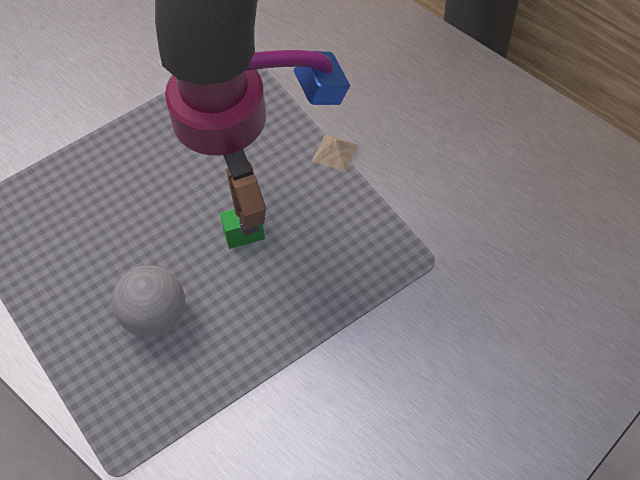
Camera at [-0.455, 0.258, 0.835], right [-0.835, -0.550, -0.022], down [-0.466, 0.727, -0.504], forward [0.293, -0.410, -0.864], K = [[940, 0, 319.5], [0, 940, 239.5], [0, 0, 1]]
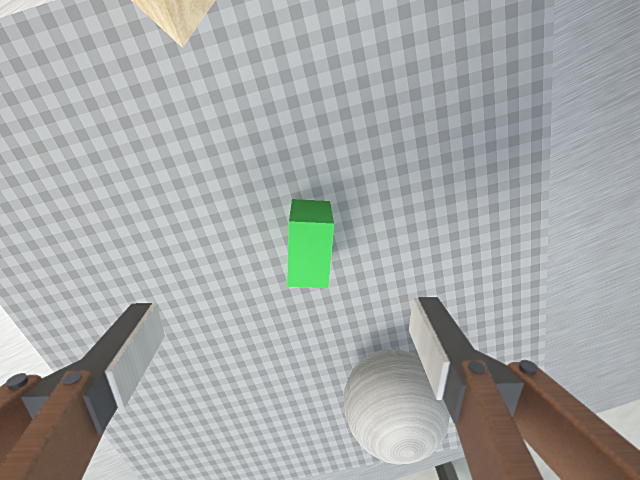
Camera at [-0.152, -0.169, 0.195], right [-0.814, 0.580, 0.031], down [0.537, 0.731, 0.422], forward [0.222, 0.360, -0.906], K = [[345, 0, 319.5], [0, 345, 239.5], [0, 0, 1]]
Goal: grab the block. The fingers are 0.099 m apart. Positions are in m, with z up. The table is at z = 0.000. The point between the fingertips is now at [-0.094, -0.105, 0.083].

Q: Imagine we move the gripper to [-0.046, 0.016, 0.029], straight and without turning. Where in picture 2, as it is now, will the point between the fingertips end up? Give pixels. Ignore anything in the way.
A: [343, 414]

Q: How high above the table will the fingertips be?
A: 0.029 m

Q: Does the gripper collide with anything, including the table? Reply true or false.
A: true
